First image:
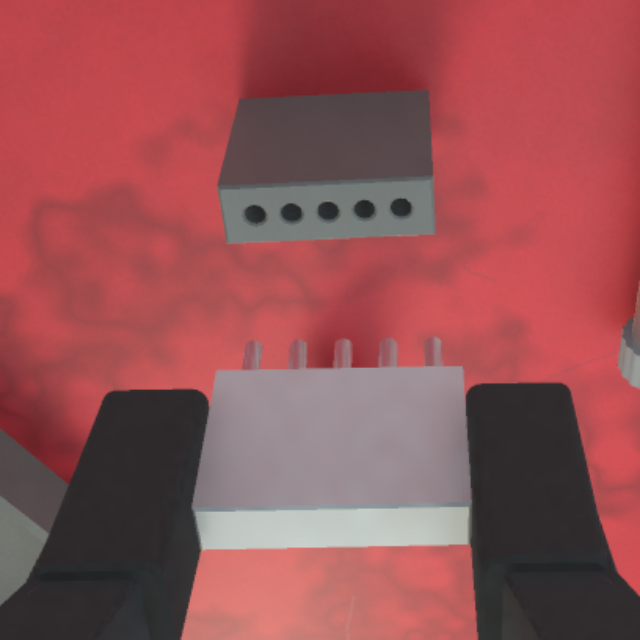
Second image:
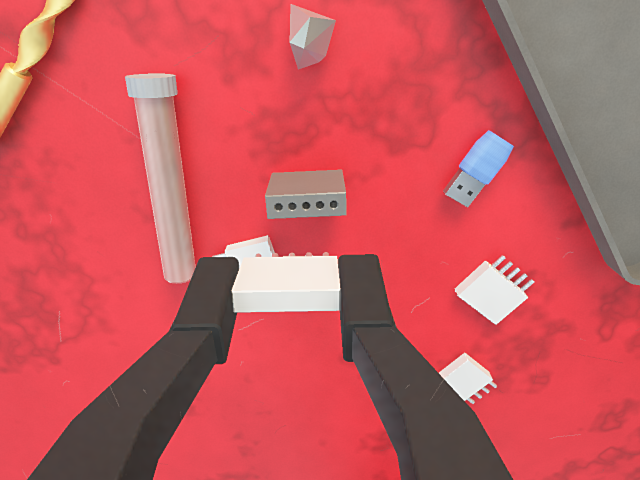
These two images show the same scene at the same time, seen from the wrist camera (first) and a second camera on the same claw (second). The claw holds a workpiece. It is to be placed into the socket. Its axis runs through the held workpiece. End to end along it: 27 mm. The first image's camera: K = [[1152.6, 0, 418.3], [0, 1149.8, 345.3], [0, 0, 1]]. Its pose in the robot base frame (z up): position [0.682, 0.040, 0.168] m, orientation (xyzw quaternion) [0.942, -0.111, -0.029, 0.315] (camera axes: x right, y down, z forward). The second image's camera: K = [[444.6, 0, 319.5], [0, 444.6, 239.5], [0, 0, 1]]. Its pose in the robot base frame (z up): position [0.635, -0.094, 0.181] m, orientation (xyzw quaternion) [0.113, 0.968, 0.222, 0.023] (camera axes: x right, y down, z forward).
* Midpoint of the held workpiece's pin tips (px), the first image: (343, 345)
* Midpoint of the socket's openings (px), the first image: (327, 211)
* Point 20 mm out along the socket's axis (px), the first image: (320, 293)
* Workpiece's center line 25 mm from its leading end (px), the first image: (334, 511)
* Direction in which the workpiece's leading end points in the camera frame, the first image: [-0.01, -0.65, 0.76]
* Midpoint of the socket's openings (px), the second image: (306, 206)
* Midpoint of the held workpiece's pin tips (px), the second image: (292, 255)
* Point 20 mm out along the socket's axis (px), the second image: (304, 228)
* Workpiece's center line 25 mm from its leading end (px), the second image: (286, 297)
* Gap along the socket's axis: 3.4 cm
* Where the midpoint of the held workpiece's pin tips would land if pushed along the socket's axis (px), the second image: (296, 212)
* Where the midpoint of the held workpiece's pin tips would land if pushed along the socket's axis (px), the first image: (352, 195)
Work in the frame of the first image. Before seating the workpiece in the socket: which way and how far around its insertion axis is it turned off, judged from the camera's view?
clockwise 1.8°
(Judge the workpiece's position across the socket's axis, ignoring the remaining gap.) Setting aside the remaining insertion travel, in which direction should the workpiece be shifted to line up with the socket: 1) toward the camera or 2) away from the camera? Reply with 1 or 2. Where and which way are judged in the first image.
2
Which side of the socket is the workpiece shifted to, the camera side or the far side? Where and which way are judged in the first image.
The camera side, 3 mm.
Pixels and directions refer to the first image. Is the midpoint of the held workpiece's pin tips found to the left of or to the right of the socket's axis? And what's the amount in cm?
Right, 0.3 cm
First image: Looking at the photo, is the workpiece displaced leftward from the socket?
No
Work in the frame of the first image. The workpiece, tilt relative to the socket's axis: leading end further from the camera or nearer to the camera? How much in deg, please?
Nearer, 3.4°
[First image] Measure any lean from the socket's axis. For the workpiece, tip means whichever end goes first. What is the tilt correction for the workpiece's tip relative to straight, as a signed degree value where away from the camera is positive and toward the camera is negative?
+3.4°
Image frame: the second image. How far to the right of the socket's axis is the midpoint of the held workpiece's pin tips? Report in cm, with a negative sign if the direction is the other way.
-0.3
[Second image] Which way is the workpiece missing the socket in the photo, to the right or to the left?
It's missing it to the left.
